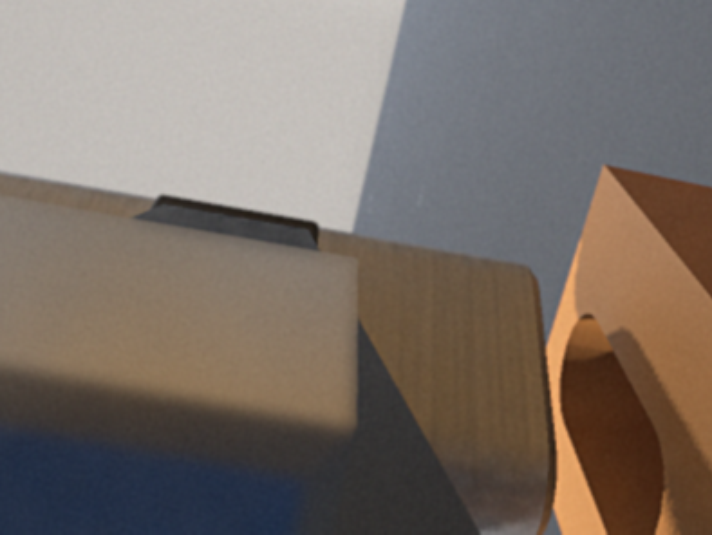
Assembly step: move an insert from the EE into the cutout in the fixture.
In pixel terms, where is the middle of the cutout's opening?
(603, 424)
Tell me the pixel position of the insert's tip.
(533, 394)
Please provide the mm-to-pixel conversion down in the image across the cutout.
10.4
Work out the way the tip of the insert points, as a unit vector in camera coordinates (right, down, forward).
[0.98, 0.17, -0.01]
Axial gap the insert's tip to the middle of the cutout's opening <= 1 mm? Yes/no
No
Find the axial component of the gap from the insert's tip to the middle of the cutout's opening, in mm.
7
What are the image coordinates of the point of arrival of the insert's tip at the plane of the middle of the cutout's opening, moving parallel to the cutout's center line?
(596, 407)
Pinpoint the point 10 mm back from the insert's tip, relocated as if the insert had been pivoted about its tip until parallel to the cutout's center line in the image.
(438, 375)
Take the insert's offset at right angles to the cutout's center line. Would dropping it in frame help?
Yes
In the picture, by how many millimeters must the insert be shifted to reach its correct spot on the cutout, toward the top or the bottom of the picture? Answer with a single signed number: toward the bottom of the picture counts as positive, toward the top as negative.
+2 mm
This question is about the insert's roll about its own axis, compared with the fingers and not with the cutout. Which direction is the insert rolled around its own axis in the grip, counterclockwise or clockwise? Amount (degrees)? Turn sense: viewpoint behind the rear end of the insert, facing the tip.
21 degrees clockwise
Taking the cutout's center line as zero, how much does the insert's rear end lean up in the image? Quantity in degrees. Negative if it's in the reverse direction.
-1
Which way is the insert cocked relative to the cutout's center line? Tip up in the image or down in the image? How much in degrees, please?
1 degree up
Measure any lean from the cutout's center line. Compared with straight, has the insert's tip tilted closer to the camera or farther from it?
Closer to the camera.
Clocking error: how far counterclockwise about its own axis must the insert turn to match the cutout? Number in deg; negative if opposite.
21
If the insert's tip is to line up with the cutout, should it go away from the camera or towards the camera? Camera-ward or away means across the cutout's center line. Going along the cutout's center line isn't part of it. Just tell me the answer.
Towards
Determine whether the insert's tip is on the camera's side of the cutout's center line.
No
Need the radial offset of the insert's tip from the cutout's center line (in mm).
3
